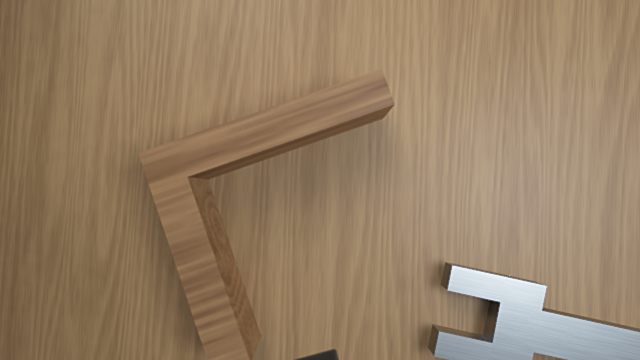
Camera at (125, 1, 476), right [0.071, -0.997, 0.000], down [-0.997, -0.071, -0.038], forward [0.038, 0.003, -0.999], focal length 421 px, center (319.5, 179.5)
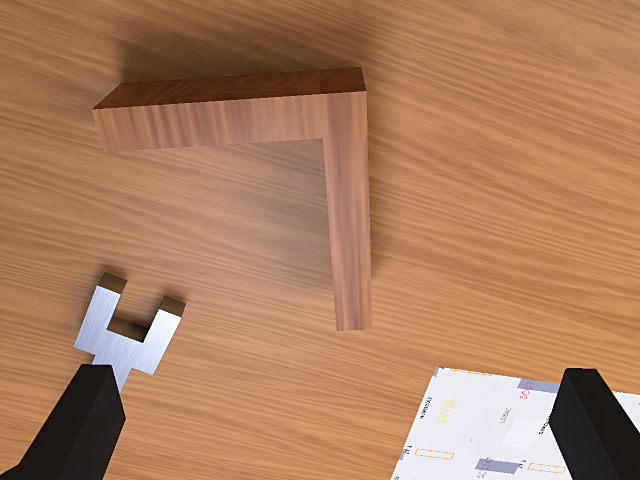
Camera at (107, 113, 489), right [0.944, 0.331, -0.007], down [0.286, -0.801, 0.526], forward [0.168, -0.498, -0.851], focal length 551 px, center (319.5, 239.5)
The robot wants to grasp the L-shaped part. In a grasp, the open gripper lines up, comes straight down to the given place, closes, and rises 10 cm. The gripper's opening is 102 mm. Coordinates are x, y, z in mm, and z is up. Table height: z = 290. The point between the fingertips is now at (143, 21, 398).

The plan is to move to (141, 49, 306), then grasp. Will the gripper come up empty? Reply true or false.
true

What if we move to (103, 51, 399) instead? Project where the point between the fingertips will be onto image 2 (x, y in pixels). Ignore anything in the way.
(198, 246)

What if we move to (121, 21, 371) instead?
(259, 298)

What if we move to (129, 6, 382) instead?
(267, 373)
